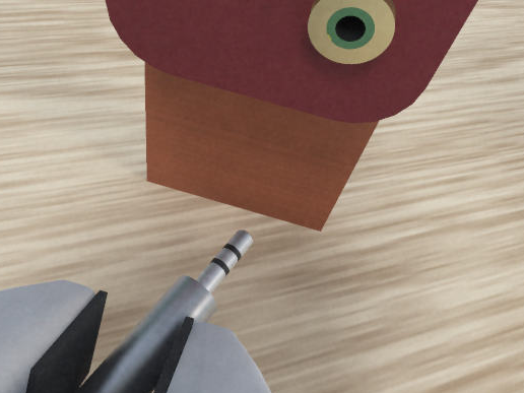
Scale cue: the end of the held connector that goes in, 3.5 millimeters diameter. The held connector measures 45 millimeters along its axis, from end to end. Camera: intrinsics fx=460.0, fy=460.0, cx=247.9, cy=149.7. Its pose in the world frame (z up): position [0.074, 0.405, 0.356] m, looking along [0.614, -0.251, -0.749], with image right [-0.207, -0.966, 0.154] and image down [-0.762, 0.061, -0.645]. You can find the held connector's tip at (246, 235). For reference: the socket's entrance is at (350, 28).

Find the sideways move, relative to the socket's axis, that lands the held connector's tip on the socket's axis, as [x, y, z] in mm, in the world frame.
[-2.3, -4.9, 39.3]

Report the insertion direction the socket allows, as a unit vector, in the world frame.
[0.90, -0.43, 0.00]

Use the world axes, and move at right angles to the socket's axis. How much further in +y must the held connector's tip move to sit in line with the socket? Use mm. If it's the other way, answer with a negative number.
-4.9

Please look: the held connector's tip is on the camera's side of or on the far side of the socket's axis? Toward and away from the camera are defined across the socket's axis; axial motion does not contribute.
far side

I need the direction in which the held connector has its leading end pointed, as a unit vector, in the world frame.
[0.68, -0.73, -0.01]

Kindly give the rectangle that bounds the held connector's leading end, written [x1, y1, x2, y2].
[241, 230, 252, 240]

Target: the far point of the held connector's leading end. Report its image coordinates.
(245, 239)

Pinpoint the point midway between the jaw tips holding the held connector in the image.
(136, 344)

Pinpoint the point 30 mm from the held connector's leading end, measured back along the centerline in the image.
(125, 379)

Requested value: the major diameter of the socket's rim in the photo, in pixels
30 px

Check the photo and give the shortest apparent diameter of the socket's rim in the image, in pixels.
26 px

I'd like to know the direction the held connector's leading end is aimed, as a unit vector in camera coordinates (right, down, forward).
[0.56, -0.56, 0.61]

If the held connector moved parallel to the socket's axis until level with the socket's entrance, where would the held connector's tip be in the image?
(258, 191)
